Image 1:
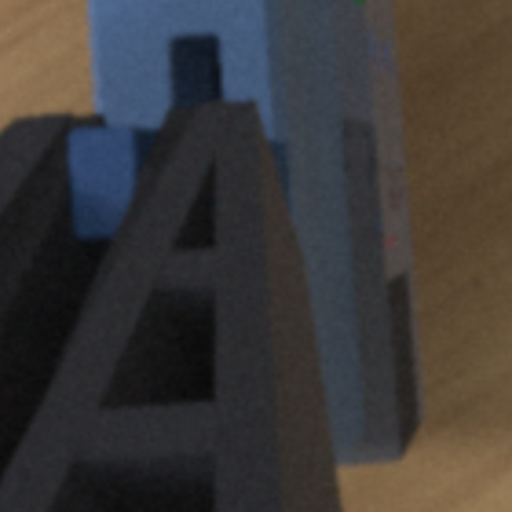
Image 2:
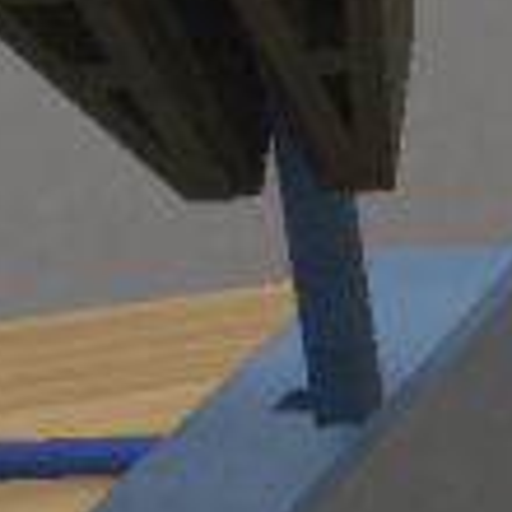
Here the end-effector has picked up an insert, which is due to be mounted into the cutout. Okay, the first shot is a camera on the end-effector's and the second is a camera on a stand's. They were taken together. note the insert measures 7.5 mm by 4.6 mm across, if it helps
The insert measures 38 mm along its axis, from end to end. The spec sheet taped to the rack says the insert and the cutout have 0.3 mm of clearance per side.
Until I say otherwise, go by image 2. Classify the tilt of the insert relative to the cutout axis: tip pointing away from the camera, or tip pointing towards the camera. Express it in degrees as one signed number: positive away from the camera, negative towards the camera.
-1
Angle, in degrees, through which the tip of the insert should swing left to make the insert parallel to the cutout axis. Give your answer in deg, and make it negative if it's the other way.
2
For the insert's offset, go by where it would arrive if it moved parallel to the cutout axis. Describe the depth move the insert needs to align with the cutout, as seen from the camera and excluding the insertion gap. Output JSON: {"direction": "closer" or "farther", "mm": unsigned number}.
{"direction": "farther", "mm": 12.9}
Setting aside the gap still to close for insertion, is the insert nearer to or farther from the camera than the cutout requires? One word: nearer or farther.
nearer
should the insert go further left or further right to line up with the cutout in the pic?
further left
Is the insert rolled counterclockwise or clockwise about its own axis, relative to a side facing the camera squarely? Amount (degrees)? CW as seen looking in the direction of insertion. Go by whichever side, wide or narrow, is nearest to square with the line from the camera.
clockwise, 17°
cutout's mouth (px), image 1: (196, 74)
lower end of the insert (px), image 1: (266, 178)
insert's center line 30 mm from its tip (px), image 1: (150, 181)
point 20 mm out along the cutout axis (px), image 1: (123, 53)
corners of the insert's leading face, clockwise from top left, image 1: (242, 143), (286, 140), (291, 214), (246, 217)
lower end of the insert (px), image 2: (349, 415)
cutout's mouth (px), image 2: (308, 399)
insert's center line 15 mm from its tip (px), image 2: (324, 244)
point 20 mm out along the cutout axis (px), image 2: (284, 176)
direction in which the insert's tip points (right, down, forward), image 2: [0.10, 0.93, 0.36]
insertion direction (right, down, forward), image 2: [0.06, 0.93, 0.37]
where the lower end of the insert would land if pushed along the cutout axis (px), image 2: (351, 432)
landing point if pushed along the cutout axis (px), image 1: (270, 178)
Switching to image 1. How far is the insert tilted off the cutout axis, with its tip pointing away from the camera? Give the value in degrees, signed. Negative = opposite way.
-2
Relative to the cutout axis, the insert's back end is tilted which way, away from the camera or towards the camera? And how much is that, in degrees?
away, 2°
